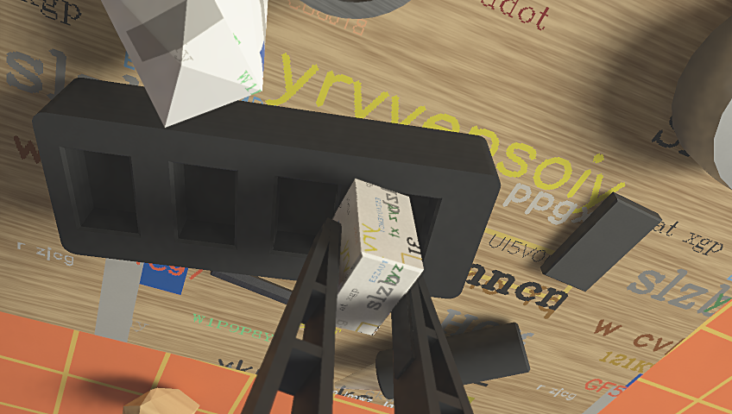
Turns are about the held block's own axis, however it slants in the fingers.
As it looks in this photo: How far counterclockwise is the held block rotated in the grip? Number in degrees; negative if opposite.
3

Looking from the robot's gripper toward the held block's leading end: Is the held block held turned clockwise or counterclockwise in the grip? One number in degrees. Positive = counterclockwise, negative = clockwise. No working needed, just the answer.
3
